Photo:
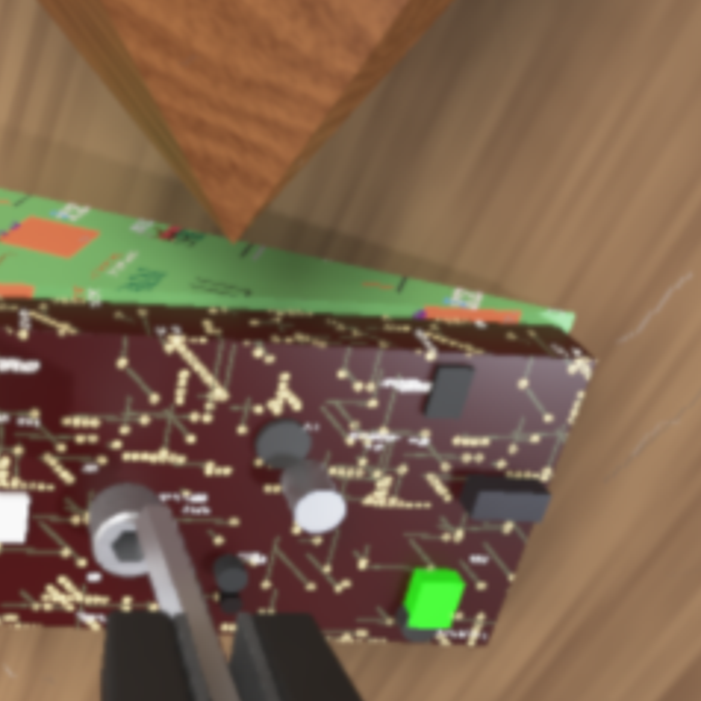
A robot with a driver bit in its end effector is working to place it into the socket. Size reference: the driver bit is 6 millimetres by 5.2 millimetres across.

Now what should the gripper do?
Tilt the driver bit's back end 3 degrees left, pivoting on its tip. Roll it 2 degrees clockwise, as seen from its back end. Shift the driver bit 4 mm left and 5 mm to the far side. Then guide it straight in.
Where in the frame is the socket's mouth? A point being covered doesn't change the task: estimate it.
(132, 546)
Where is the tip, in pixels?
(154, 520)
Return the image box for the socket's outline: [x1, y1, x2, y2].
[110, 530, 153, 562]
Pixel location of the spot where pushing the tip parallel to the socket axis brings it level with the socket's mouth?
(152, 511)
